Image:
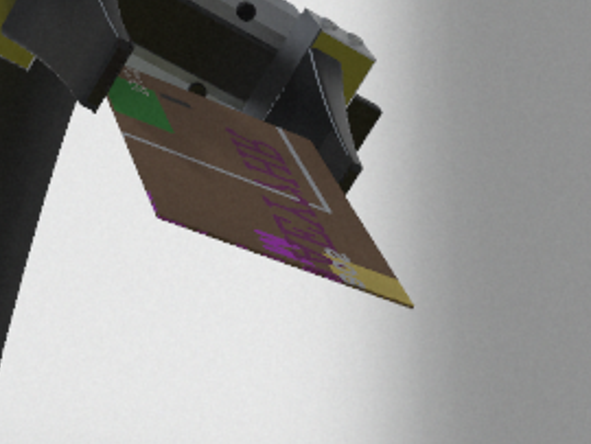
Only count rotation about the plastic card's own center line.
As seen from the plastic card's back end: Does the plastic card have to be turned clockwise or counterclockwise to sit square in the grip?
Counterclockwise
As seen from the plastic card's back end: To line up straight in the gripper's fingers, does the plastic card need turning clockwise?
No
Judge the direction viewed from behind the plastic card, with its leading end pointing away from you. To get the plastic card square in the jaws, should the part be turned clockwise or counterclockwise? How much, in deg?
Counterclockwise, 6°
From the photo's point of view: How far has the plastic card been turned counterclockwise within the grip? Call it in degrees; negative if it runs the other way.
6
